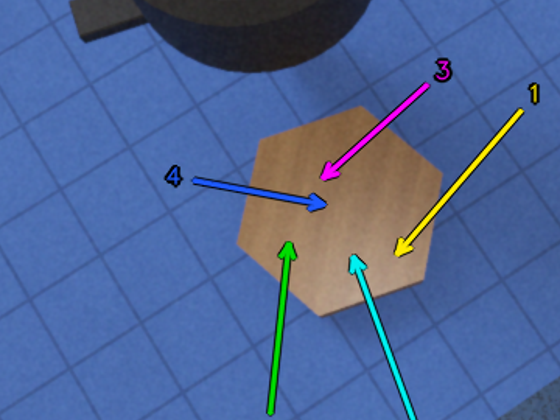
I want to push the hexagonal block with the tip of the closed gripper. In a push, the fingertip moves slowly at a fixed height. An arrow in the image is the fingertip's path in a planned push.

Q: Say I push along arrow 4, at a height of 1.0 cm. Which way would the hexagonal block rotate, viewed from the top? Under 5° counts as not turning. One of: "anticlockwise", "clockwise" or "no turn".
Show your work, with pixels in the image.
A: The push goes from [194, 180] to [323, 204].
In the image, it goes mostly right.
The center of mass is at [341, 212].
The push's line passes through the center of mass.
Pushing right, through the center of mass, slides it with almost no turn.
Answer: no turn
